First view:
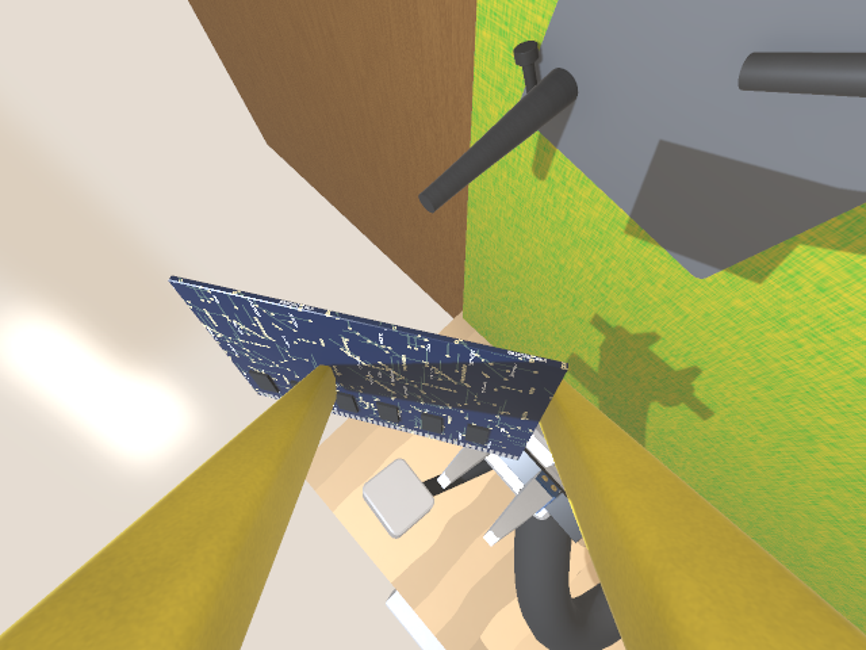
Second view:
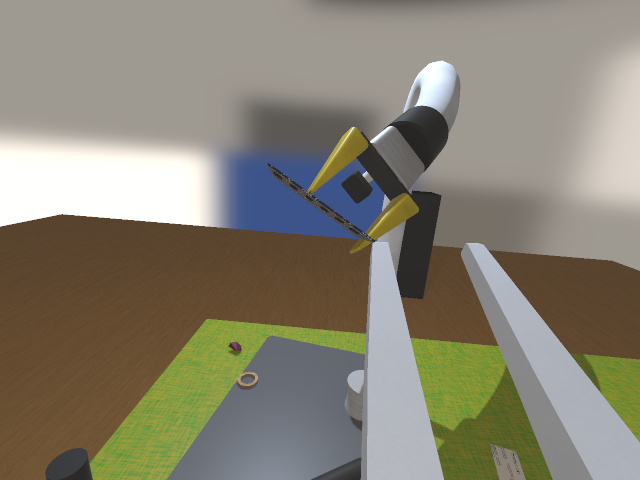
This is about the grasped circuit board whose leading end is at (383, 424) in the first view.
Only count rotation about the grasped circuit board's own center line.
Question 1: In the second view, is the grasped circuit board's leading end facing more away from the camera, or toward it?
toward
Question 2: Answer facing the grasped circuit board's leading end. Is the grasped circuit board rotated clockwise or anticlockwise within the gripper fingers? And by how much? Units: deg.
anticlockwise, 15 deg
